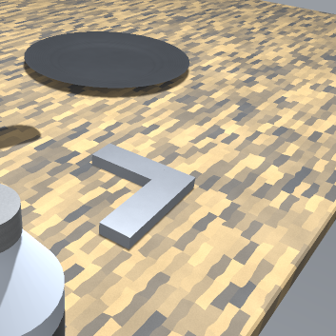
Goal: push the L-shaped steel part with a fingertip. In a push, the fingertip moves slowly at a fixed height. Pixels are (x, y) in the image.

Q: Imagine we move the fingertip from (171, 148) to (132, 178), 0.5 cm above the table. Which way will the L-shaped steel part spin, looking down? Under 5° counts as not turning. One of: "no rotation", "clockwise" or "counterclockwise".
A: counterclockwise
